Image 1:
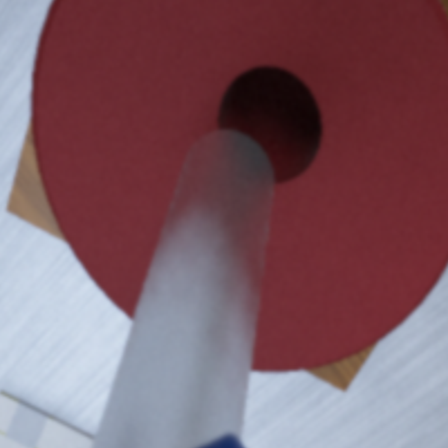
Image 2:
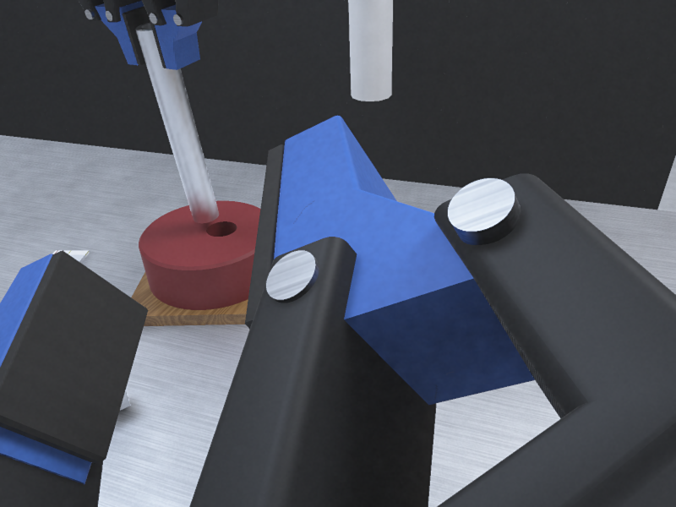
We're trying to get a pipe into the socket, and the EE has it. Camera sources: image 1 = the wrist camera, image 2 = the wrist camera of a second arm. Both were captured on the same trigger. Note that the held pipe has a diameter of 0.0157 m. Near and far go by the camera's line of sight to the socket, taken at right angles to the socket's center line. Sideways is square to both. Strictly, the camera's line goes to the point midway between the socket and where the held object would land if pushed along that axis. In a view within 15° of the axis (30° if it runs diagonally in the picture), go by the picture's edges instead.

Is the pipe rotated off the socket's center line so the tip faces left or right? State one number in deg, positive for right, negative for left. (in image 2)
4
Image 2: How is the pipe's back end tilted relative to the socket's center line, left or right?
Left
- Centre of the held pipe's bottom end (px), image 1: (228, 179)
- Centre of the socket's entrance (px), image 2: (221, 228)
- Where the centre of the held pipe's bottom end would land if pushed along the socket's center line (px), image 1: (234, 165)
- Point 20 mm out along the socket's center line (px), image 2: (216, 199)
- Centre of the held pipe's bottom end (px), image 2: (206, 216)
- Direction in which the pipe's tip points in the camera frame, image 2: [0.09, 0.80, 0.60]
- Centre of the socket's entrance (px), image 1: (270, 127)
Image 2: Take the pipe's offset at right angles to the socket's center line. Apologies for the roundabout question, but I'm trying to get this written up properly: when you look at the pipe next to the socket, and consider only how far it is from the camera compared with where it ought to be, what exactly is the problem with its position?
It's too far from the camera
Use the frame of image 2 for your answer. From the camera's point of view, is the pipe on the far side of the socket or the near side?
The far side
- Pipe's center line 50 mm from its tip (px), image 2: (184, 139)
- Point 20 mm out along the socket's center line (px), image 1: (258, 161)
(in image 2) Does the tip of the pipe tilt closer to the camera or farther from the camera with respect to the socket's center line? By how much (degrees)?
Farther, 3°
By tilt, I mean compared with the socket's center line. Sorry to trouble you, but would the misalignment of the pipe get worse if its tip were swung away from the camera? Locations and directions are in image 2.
Yes
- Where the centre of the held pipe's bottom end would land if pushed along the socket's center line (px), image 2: (208, 227)
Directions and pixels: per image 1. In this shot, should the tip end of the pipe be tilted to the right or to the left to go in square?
It should be tilted to the right.
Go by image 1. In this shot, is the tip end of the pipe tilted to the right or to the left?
It's tilted to the left.
